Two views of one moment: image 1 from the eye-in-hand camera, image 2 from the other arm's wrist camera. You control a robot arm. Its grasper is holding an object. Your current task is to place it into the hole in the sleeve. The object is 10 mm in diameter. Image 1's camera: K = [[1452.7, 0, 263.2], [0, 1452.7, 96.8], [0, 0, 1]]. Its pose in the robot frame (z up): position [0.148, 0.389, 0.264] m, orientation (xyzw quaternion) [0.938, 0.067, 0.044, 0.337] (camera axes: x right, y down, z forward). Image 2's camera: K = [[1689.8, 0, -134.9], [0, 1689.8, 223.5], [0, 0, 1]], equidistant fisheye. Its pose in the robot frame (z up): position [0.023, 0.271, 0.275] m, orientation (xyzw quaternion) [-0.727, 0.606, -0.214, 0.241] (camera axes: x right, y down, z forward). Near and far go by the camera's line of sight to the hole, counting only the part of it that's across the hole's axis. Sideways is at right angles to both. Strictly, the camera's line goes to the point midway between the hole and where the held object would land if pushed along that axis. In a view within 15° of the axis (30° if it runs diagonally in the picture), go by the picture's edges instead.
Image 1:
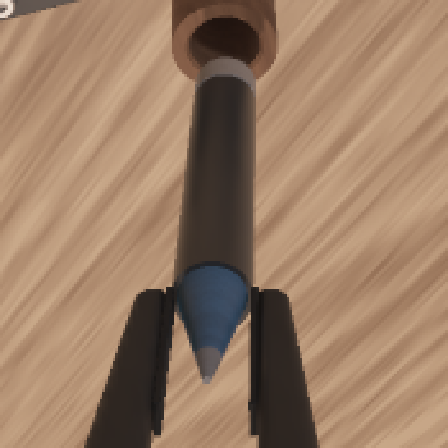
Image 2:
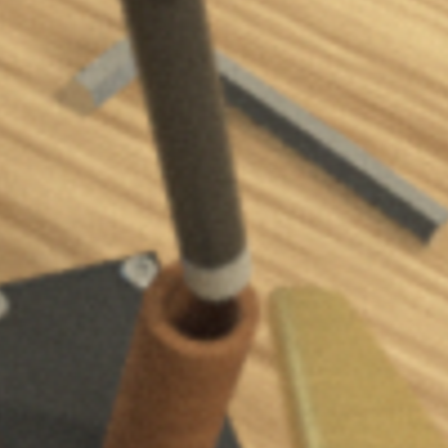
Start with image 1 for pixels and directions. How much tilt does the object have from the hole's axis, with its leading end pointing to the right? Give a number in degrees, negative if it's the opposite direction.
2
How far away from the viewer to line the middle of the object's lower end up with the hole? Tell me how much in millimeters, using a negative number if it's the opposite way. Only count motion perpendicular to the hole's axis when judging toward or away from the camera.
-0.9
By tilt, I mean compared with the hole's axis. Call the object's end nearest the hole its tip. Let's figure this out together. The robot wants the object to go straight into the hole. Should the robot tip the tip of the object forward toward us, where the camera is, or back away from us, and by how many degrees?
Forward toward us, 17 degrees.
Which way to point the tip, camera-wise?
Toward the camera.
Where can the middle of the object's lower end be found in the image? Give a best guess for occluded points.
[225, 83]
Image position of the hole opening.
[224, 47]
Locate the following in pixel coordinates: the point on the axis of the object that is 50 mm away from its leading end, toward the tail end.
[216, 228]
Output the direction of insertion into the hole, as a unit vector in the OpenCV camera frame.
[-0.04, -0.64, 0.77]
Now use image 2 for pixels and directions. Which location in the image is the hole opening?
[202, 307]
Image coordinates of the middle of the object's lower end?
[218, 273]
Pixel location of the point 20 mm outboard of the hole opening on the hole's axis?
[227, 224]
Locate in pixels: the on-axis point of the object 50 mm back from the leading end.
[172, 49]
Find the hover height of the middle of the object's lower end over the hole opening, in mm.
8.5 mm
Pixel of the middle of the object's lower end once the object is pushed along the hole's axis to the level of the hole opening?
[208, 307]
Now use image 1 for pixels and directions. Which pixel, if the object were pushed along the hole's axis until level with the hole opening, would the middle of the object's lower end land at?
[224, 51]
